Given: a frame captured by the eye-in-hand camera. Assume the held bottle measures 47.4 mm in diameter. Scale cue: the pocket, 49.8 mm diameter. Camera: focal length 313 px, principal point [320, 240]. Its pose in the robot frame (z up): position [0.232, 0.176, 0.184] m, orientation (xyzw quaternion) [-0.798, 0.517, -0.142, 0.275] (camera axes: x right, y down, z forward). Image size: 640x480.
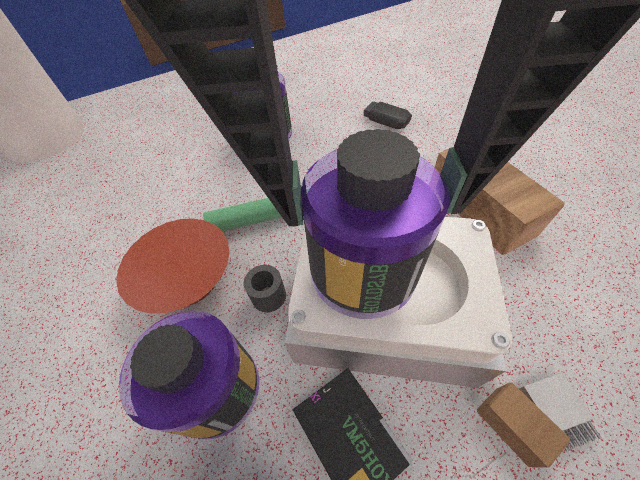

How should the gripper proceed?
Shift the held bottle 0.0226 m right and 0.0100 m away from the camera. Then slide it straight in.
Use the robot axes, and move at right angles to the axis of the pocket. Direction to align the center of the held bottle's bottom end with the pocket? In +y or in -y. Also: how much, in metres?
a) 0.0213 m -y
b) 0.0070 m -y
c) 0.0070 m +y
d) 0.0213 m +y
a
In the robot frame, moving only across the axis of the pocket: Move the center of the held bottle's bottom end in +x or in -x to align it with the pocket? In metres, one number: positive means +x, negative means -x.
0.0125
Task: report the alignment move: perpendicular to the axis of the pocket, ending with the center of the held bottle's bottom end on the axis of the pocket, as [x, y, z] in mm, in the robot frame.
[12.5, -21.3, 0.0]
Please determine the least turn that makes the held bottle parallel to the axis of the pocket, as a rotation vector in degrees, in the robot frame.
[0, -2, 0]
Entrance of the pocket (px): [413, 274]
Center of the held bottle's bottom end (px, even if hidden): [362, 271]
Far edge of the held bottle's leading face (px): [373, 235]
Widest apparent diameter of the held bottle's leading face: 97 px
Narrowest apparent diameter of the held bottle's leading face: 81 px
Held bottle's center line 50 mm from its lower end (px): [373, 191]
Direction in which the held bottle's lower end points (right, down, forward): [0.04, 0.60, 0.80]
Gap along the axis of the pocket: 0.0082 m
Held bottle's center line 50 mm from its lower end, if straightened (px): [371, 193]
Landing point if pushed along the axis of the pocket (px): [362, 280]
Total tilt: 1.5 degrees
